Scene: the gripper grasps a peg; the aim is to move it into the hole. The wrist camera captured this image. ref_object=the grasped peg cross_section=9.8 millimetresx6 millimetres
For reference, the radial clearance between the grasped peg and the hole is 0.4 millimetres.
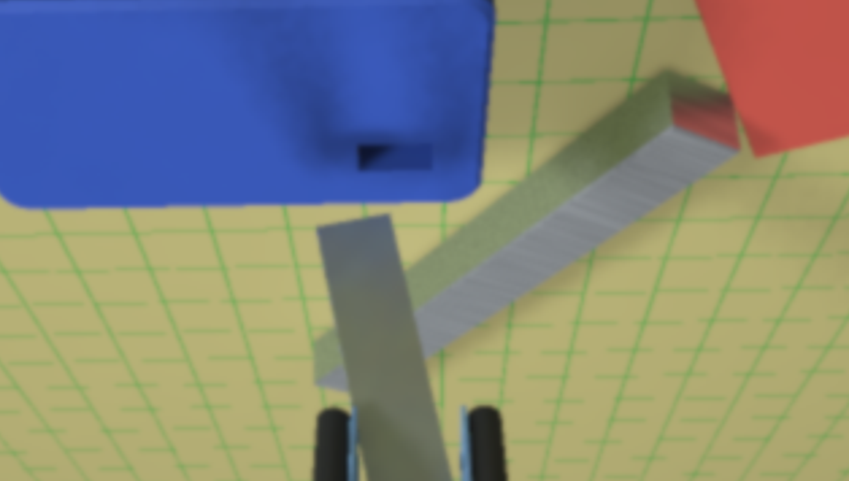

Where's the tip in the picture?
[354, 231]
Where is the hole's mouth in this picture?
[395, 157]
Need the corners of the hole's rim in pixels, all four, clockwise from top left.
[356, 145], [433, 143], [432, 170], [358, 171]
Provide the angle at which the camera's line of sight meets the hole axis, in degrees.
56.7°
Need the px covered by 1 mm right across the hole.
7.1
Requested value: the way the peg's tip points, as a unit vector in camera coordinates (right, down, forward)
[-0.20, -0.88, 0.43]
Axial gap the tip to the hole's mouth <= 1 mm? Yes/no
no
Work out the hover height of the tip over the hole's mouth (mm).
14.1 mm
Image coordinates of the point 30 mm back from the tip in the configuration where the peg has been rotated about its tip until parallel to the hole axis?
[352, 443]
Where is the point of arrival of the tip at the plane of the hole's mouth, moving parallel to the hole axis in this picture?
[354, 142]
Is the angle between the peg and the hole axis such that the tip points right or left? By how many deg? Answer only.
left, 11.0°
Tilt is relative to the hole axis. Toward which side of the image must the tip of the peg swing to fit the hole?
Right
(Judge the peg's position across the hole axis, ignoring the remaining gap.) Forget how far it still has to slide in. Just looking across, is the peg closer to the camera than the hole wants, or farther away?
closer
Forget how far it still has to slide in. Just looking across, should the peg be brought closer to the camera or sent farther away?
farther away
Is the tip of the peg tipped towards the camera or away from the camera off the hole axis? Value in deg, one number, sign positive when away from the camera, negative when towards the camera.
0.0
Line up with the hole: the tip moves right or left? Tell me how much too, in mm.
right, 5.7 mm
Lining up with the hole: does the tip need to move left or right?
right
